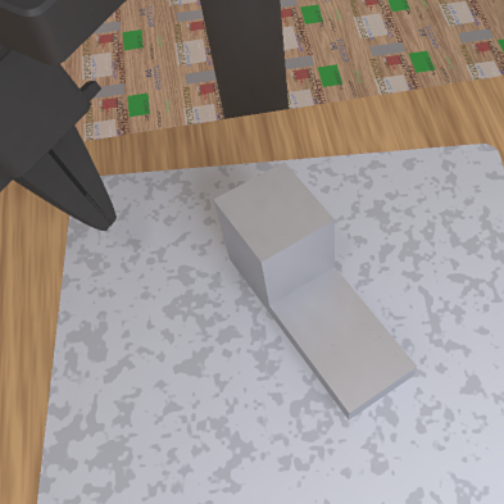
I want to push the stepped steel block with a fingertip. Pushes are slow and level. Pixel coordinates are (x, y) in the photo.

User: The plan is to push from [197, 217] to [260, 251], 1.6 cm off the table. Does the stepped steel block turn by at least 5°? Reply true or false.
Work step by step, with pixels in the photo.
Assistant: In the photo, it goes mostly right.
The center of mass is at [293, 265]. Projected to the push's height, it's at [294, 273].
The push's line passes through the center of mass.
Pushing right, through the center of mass, slides it with almost no turn.
Answer: false
